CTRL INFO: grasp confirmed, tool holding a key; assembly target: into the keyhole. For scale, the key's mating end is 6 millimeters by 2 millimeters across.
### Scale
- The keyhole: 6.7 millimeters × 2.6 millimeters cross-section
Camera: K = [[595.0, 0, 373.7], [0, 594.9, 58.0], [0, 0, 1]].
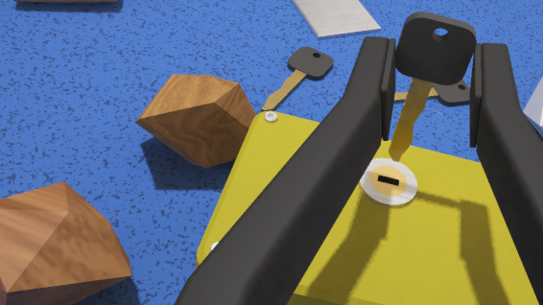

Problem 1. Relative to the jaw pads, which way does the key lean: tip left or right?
Left

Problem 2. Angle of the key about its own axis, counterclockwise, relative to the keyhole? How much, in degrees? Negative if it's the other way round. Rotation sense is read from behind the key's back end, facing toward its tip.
0.0
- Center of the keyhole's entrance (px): [388, 180]
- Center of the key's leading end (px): [396, 159]
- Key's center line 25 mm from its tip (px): [417, 97]
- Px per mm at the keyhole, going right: 3.3
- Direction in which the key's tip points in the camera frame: [-0.22, 0.78, 0.59]
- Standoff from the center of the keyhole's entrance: 9.8 mm
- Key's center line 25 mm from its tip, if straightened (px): [418, 97]
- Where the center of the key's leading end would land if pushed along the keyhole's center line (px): [388, 180]
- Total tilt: 0.2 degrees
